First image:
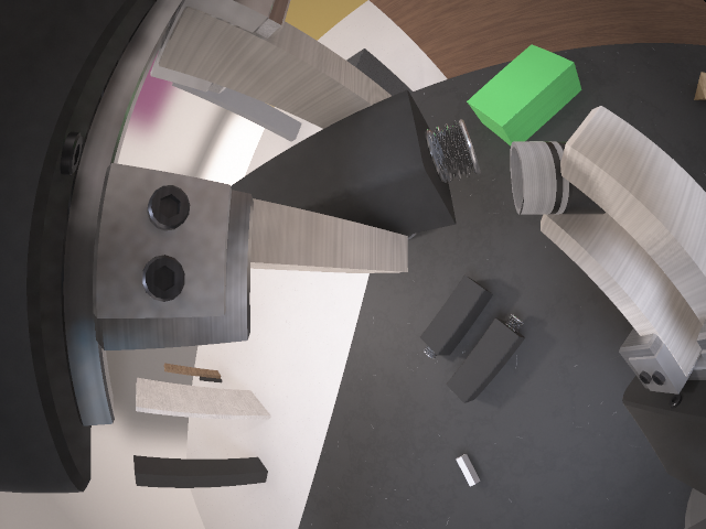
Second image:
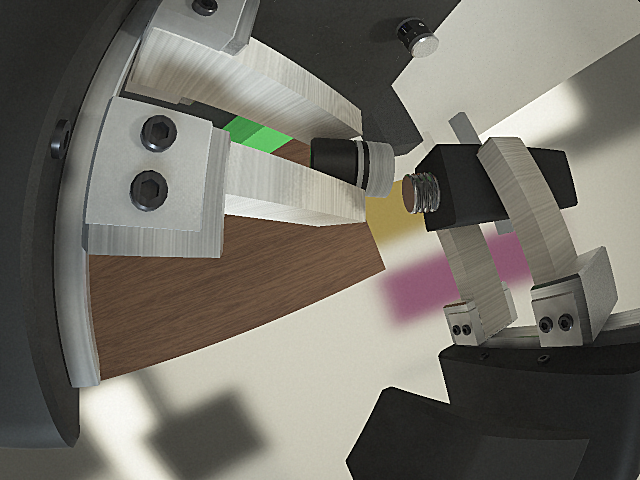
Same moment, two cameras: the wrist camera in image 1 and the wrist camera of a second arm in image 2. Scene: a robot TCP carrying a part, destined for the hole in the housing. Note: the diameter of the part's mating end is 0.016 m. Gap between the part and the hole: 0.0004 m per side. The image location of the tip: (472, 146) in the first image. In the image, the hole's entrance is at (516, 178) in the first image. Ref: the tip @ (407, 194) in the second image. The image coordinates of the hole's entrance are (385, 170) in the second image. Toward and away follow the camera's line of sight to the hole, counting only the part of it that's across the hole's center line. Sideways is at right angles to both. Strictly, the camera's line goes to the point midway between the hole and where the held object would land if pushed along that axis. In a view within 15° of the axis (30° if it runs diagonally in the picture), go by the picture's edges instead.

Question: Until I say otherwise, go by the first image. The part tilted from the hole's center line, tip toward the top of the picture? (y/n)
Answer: Yes
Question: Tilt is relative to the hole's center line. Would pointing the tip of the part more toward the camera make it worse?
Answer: Yes
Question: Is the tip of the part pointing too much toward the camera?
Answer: Yes
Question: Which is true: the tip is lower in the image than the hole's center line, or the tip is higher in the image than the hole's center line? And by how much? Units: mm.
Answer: 9 mm higher
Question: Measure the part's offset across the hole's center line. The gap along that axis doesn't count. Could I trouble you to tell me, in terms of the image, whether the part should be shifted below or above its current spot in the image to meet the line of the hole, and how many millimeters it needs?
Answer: Below, 9 mm
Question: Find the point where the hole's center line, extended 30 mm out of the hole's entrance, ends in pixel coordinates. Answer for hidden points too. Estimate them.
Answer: (409, 184)
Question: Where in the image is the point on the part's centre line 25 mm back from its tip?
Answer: (388, 172)
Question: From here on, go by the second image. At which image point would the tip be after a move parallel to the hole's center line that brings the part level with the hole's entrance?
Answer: (380, 192)
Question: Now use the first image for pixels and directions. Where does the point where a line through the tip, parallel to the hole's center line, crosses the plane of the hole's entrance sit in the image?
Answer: (513, 144)
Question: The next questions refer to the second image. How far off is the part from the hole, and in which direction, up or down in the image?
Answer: 8 mm down
